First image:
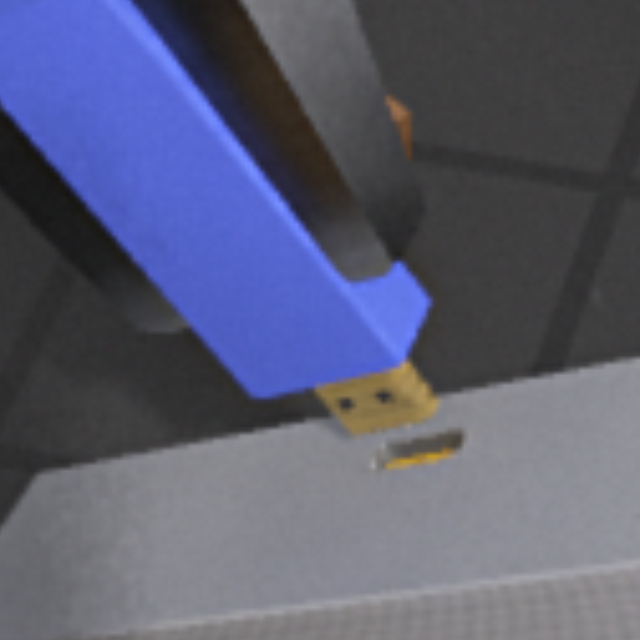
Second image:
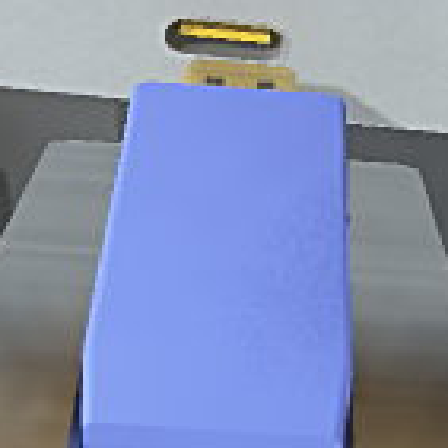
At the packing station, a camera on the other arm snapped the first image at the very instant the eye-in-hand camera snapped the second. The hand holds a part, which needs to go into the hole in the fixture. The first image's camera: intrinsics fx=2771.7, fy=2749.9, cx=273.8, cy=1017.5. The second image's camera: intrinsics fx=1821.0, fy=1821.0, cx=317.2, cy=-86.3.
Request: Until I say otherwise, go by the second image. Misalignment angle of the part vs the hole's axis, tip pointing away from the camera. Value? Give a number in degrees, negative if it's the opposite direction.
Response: 6
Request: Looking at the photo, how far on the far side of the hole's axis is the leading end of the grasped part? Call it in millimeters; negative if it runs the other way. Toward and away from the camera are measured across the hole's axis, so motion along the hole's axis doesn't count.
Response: 1.5
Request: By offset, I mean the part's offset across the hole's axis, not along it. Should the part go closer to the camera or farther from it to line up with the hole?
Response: Closer
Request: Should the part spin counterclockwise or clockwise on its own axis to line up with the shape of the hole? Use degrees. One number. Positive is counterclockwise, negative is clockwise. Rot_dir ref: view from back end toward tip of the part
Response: -2
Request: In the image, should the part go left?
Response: Yes
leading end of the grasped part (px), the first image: (395, 418)
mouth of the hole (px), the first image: (417, 450)
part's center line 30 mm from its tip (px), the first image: (151, 118)
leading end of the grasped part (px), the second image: (241, 75)
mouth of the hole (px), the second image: (224, 40)
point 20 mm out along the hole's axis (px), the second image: (208, 213)
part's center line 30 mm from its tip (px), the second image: (220, 328)
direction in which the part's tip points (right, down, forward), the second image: [0.00, -0.41, 0.91]
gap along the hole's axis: 2.1 mm
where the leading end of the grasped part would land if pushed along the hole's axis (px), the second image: (242, 59)
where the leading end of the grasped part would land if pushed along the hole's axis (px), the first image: (410, 439)
